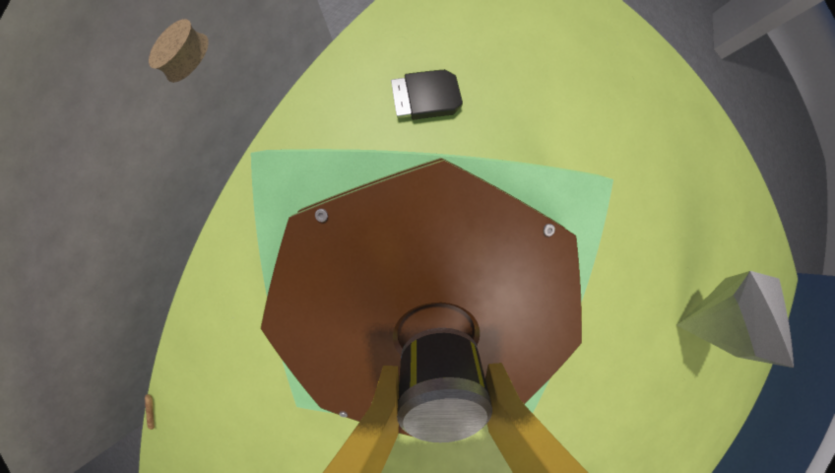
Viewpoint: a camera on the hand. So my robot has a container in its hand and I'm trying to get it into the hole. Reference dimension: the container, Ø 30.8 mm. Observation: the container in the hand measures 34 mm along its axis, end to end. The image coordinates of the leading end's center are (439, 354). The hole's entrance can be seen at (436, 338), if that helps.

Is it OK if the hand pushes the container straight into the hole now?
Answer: Yes. It's lined up and straight, so guide it straight in.
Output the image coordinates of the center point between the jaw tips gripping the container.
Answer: (442, 383)
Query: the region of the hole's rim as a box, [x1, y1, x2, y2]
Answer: [397, 306, 475, 365]
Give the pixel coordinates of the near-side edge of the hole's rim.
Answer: (433, 306)
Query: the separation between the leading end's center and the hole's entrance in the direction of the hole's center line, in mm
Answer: 10.3 mm
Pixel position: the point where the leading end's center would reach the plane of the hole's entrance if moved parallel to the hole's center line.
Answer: (438, 338)
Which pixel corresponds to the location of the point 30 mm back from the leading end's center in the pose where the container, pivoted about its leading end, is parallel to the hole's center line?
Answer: (444, 413)
